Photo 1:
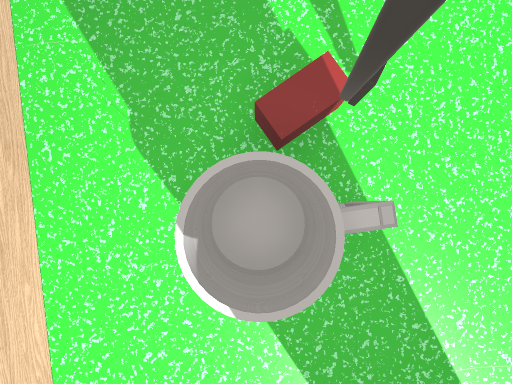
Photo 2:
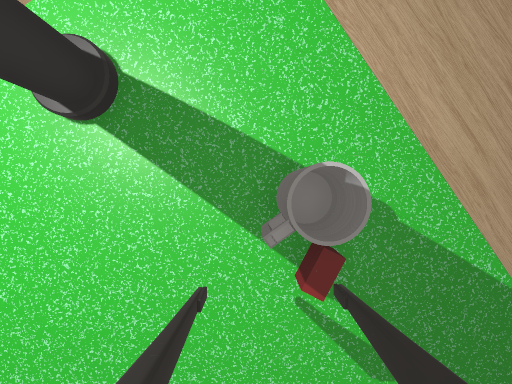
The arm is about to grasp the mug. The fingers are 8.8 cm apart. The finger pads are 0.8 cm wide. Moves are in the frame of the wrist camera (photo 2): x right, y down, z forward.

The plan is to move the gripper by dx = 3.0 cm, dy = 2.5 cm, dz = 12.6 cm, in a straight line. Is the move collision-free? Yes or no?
No

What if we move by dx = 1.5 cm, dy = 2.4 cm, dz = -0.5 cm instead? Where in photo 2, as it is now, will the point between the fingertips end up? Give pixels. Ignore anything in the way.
(292, 329)

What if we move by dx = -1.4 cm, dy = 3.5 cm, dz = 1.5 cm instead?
(251, 328)

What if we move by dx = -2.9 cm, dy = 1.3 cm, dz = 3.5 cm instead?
(233, 288)

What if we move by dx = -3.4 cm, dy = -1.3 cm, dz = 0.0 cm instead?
(222, 271)
